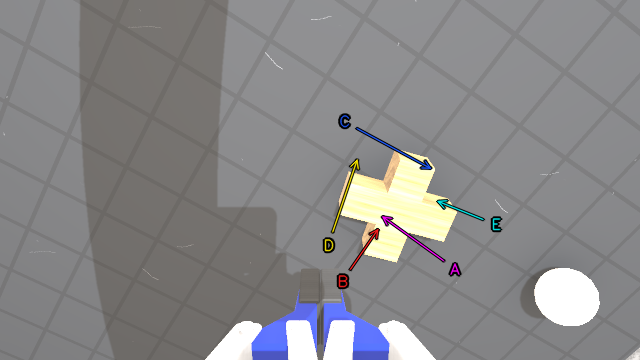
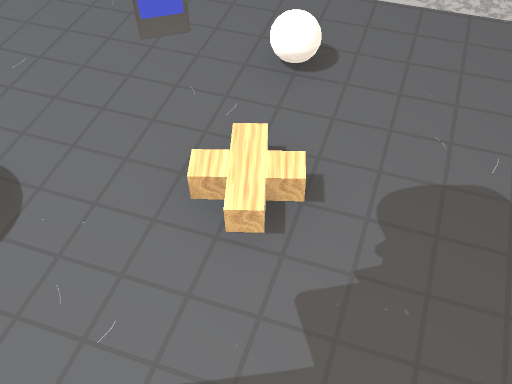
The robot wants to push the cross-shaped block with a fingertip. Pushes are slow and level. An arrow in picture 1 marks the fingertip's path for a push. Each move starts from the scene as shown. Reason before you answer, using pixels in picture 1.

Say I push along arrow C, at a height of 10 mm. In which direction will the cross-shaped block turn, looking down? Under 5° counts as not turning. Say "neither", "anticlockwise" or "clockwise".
Center of mass: [395, 206]
Path: [356, 128] to [430, 168]
Looking along the push, its line passes 37 mm left of the center of mass.
Pushing on the left turns it clockwise.
Answer: clockwise

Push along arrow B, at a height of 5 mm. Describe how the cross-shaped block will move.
Center of mass: [395, 206]
Path: [350, 269] to [377, 229]
Looking along the push, its line passes 1 mm right of the center of mass.
That leaves almost no lever to turn it.
Answer: It slides along with almost no turn.
